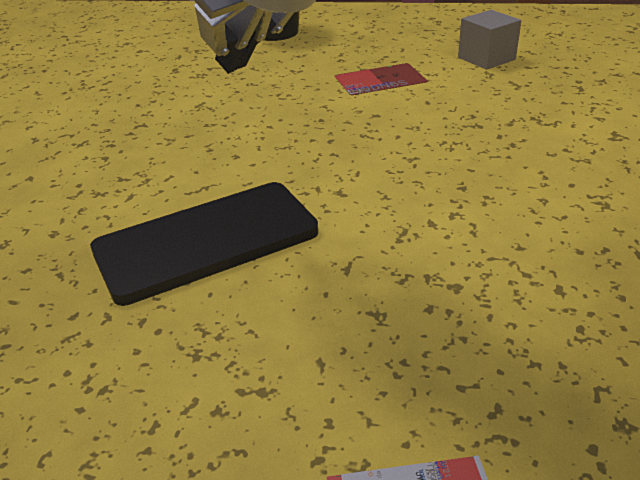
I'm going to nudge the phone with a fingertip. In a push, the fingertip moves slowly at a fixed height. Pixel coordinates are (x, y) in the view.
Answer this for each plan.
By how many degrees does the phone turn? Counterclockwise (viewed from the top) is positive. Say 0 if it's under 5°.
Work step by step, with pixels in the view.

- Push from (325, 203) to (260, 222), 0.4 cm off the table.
Center of mass: (206, 237)
The line of the push goes through the center of mass.
That leaves almost no lever to turn it.
Answer: 0
